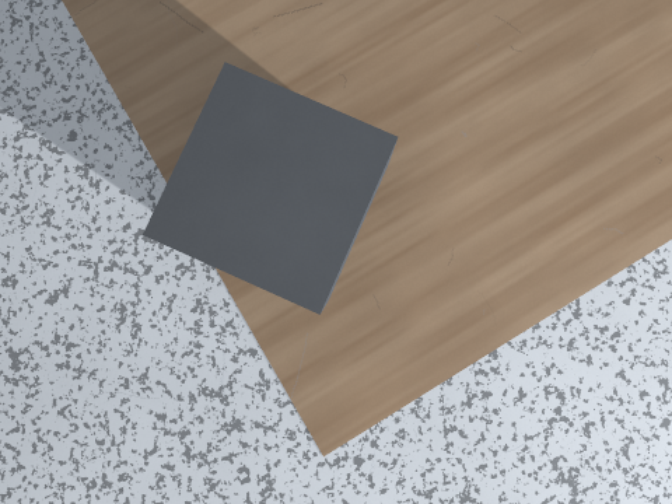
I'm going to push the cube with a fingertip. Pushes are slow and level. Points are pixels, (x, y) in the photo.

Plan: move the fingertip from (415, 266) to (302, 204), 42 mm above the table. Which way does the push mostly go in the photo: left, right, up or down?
left

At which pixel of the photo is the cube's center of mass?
(283, 195)

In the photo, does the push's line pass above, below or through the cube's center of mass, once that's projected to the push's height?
Through it

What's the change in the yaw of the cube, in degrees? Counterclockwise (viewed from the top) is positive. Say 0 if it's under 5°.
0
